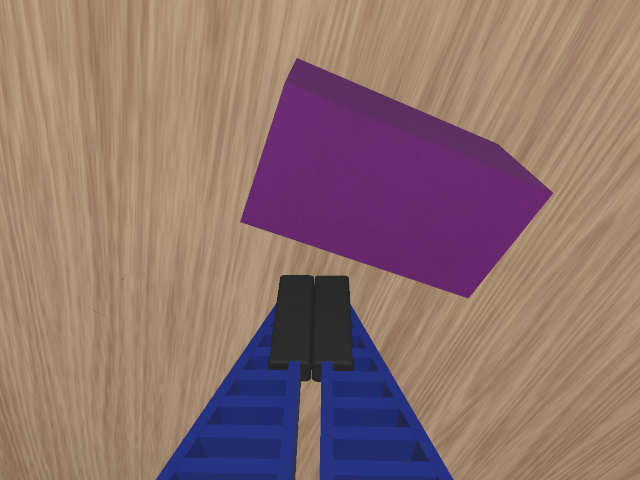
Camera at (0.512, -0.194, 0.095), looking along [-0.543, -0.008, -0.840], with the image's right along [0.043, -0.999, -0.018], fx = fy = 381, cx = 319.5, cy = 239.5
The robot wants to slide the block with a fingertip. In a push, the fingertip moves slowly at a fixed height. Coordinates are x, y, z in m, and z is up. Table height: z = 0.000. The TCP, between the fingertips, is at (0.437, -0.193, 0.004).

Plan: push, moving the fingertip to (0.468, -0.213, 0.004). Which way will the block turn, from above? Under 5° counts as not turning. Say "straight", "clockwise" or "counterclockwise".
counterclockwise

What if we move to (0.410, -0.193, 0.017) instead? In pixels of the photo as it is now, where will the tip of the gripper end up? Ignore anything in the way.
(309, 377)

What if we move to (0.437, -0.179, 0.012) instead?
(263, 300)
